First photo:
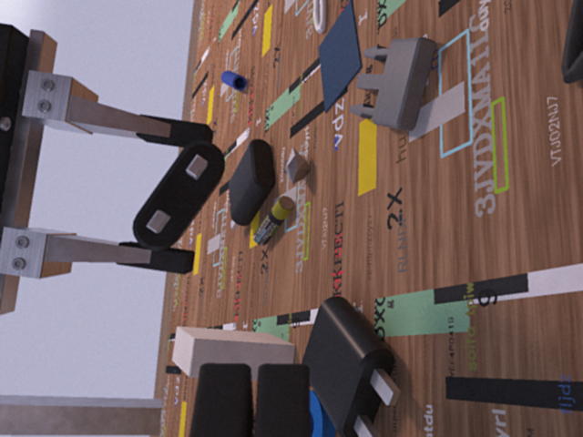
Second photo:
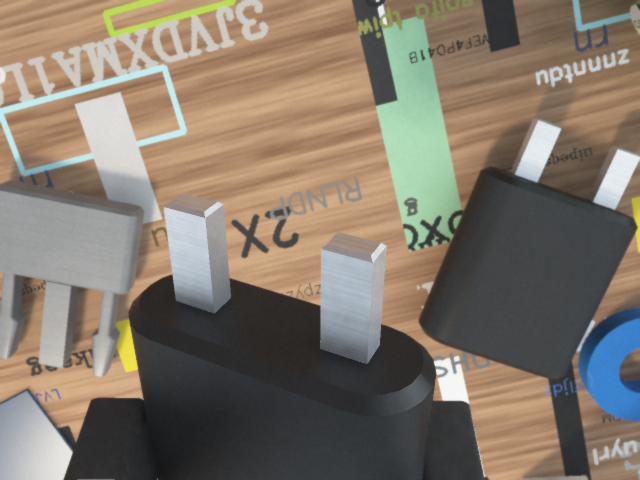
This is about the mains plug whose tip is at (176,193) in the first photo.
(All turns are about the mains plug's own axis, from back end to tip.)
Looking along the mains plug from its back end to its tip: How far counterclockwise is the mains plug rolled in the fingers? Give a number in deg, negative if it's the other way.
+26
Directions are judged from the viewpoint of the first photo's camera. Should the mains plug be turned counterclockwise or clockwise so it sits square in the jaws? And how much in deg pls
26 degrees counterclockwise
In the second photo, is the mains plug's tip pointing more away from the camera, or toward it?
toward
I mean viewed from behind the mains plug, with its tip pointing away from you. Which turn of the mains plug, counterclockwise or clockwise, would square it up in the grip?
clockwise
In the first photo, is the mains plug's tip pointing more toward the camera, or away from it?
toward
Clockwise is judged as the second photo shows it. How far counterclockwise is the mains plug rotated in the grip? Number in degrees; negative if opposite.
-26
